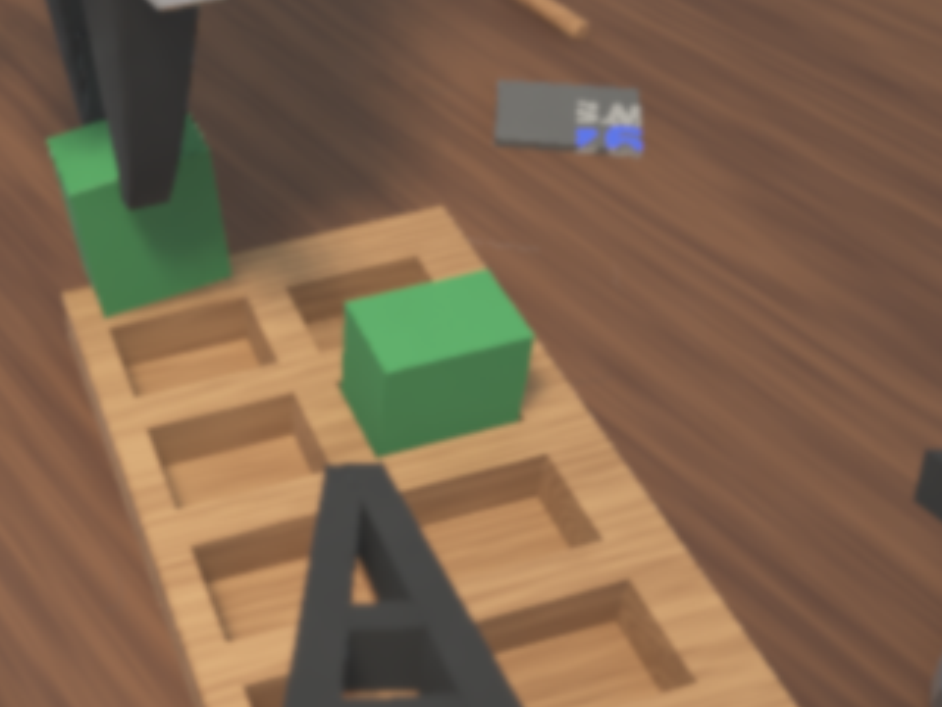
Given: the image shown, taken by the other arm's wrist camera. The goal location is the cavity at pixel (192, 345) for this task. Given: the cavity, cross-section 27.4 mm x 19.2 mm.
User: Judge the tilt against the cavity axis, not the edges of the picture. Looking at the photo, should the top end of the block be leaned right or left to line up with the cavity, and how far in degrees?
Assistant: Right, 7°
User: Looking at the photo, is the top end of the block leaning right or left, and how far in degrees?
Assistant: Left, 7°
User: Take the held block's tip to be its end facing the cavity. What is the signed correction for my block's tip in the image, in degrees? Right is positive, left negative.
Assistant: -7°
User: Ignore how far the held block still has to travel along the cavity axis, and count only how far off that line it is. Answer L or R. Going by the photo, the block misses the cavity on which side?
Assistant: L
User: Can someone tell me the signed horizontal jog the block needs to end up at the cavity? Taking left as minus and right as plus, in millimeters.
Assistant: +5.9 mm
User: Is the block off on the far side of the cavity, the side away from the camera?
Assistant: Yes
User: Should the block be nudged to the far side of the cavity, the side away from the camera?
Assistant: No
